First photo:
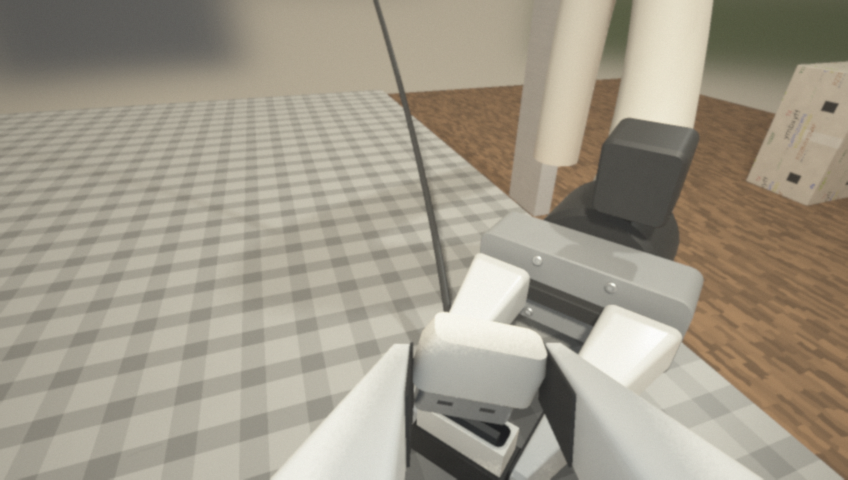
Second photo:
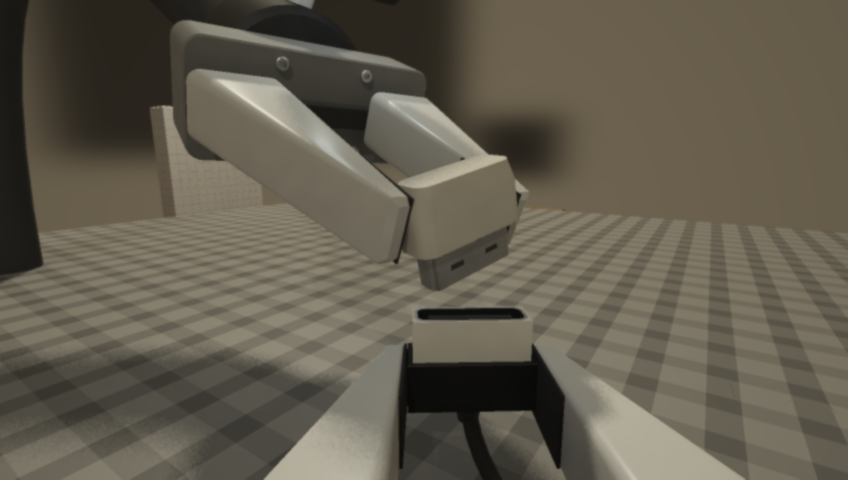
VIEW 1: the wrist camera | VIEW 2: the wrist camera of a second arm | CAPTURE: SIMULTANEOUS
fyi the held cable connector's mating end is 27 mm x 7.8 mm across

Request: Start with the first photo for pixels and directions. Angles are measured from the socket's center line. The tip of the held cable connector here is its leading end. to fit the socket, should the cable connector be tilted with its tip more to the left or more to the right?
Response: right

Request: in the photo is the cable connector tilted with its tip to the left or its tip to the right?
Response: left

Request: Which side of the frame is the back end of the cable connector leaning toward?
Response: Right

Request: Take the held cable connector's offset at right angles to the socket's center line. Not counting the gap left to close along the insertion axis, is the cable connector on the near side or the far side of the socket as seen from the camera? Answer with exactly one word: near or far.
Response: near

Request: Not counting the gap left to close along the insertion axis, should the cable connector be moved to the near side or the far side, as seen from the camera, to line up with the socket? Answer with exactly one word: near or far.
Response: far

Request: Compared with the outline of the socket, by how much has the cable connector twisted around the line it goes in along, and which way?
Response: Anticlockwise, 34.3°.

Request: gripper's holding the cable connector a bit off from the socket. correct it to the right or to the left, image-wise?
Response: to the right

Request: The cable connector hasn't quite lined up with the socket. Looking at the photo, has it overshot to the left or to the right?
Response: It has overshot to the left.

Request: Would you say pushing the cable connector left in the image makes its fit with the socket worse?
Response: Yes

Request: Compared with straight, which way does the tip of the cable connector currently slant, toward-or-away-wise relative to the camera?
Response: Toward the camera

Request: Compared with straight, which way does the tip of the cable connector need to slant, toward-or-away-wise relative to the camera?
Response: Away from the camera

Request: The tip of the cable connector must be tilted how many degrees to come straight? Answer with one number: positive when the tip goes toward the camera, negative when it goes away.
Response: -6.0°
